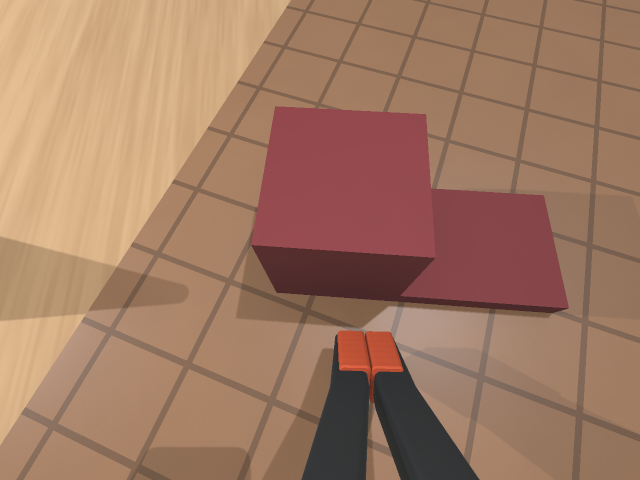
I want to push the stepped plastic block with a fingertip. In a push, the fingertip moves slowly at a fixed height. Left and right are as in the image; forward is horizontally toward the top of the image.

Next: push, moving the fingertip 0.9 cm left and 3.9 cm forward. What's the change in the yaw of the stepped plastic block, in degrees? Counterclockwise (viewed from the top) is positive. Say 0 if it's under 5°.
-11
